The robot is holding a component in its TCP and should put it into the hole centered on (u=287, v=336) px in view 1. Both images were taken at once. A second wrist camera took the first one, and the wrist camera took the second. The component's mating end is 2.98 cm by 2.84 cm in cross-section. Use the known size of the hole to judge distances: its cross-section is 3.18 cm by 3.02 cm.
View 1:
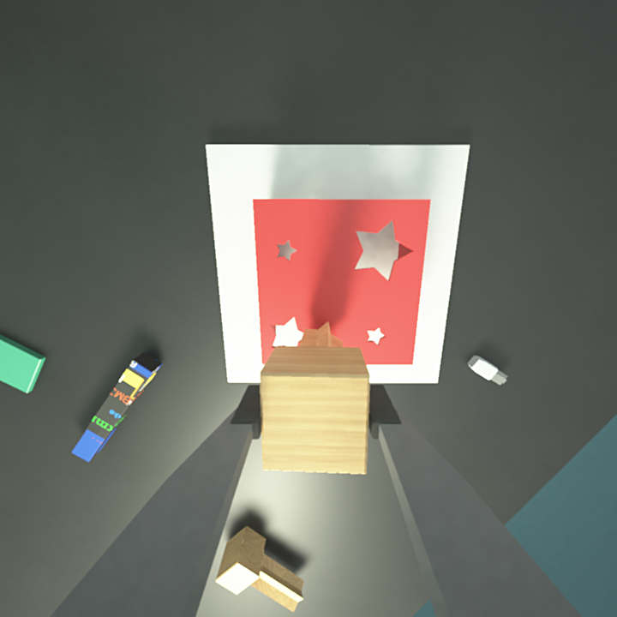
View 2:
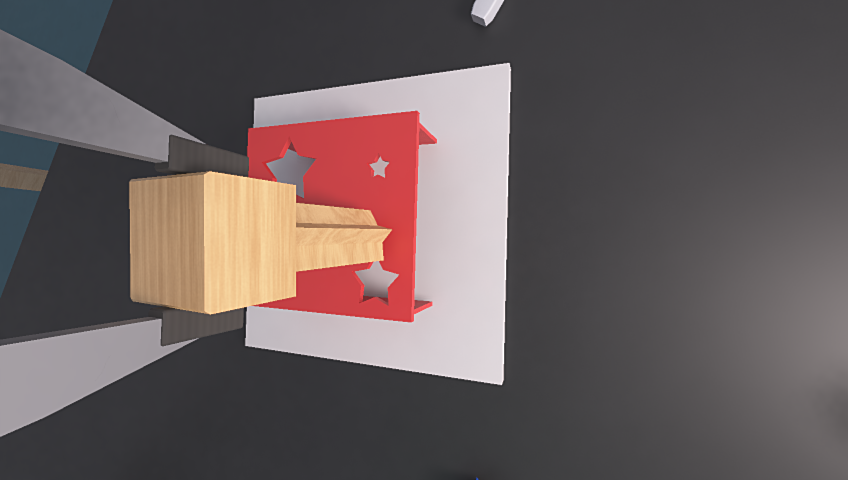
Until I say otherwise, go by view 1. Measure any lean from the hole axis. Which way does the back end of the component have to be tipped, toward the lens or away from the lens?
Away from the lens
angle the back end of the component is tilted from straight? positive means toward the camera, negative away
+6°
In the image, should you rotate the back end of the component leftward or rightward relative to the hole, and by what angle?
Rightward, 3°
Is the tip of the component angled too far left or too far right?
Too far right
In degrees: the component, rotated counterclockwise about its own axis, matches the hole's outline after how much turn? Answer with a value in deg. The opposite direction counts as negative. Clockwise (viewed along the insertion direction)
0
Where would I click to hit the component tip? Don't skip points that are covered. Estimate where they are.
[321, 340]
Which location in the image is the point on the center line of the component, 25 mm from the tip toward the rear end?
[320, 350]
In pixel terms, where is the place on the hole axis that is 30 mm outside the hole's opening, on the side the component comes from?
[283, 353]
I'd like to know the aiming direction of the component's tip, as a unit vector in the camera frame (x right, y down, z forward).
[0.05, -0.16, 0.99]
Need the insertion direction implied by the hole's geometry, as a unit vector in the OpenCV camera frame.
[0.00, -0.27, 0.96]
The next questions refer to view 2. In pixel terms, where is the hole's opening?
[374, 282]
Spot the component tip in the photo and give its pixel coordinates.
[371, 237]
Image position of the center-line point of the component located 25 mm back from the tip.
[343, 238]
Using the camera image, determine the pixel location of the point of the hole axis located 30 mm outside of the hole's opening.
[346, 287]
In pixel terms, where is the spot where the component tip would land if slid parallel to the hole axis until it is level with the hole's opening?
[376, 237]
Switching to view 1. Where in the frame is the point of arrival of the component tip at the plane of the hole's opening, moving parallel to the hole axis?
[321, 336]
